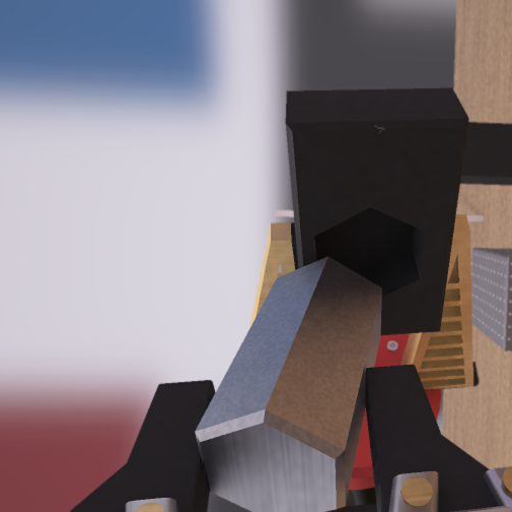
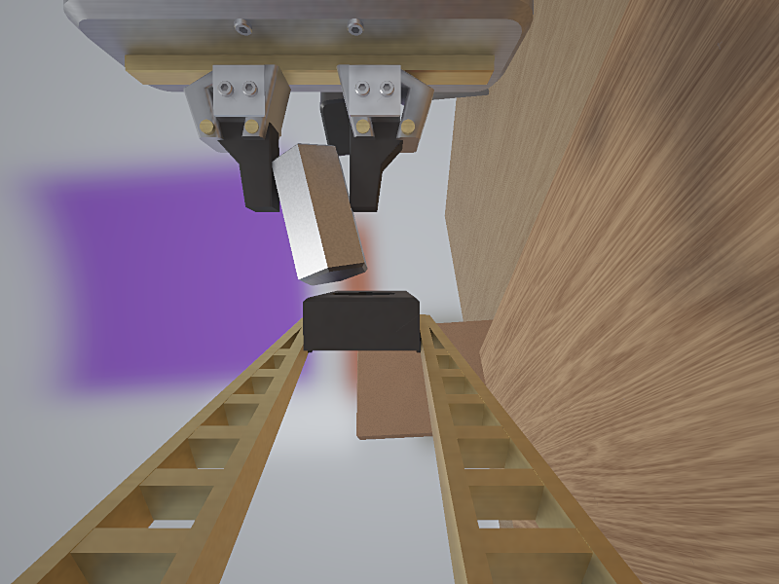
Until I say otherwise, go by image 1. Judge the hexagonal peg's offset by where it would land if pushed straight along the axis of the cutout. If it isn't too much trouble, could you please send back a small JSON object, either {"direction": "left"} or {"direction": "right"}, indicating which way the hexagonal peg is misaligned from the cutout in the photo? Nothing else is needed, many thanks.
{"direction": "left"}

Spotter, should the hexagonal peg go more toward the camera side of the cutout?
Yes

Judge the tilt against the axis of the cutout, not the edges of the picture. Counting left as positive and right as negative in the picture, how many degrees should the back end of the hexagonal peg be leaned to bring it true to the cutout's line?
-14°

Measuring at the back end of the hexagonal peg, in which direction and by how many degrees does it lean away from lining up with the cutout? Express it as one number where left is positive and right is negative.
+14°

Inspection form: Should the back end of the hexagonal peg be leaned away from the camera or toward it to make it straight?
The back end should be leaned 9° away from the camera.

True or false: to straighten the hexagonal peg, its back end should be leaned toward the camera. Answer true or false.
false
